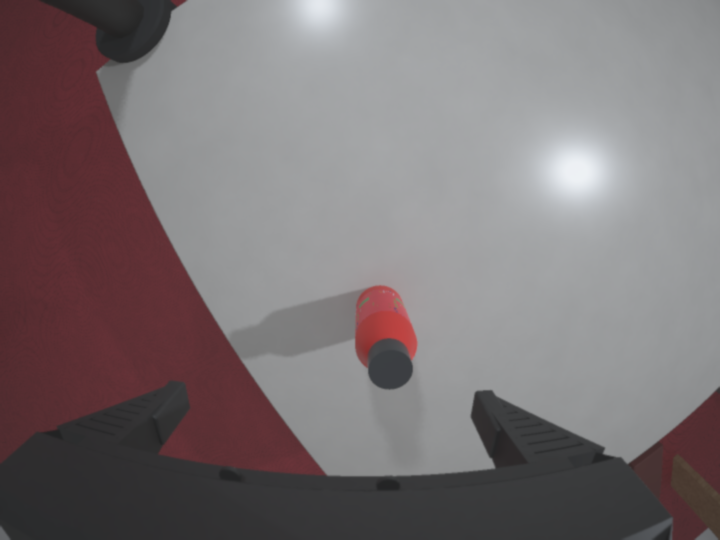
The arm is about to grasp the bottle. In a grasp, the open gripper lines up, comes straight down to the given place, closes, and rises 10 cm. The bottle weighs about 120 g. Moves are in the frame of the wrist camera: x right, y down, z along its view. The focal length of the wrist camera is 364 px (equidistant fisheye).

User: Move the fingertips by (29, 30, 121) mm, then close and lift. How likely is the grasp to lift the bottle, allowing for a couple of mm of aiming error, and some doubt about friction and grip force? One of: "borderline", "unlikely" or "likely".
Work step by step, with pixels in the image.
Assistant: Open fingertips: (311, 381) and (458, 381)
Their height above the table: 108 mm
Way in: clear.
The fingers overlap it by 16 mm from their tips.
They meet a corner or a slope.
That's too steep for friction to hold.
Answer: unlikely
